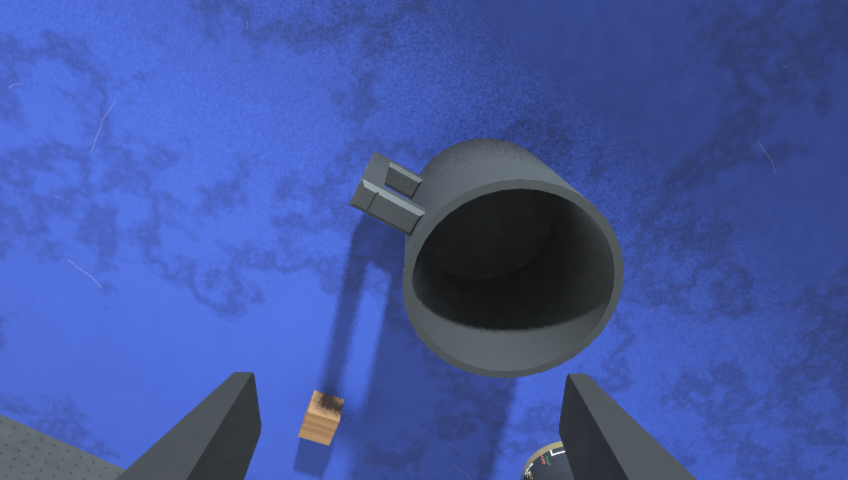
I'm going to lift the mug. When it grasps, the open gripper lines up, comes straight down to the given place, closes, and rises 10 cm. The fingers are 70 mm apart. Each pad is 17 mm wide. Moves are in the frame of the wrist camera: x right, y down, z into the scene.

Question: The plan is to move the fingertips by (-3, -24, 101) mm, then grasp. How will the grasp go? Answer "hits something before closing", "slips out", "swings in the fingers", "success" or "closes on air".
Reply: success

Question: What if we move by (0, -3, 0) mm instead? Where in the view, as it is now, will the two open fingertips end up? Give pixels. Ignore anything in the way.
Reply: (258, 387) and (562, 388)
